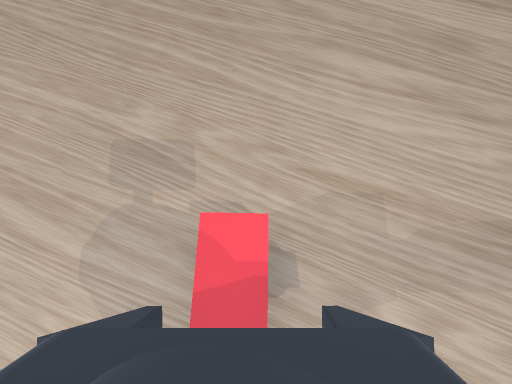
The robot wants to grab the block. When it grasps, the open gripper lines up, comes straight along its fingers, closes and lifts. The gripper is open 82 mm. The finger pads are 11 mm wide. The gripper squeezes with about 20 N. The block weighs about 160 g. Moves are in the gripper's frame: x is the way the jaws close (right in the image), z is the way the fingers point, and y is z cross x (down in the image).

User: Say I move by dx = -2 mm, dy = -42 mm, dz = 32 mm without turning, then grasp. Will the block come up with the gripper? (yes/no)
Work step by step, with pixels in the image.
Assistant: Open fingertips: (176, 227) and (307, 226)
Their height above the table: 45 mm
Way in: clear.
The fingers overlap it by 17 mm from their tips.
Width at the pads: 40 mm
Once gripped, the pads press on it head-on.
Weight: about 160 g
Center of mass: (235, 282)
The pads can hold that.
Answer: yes
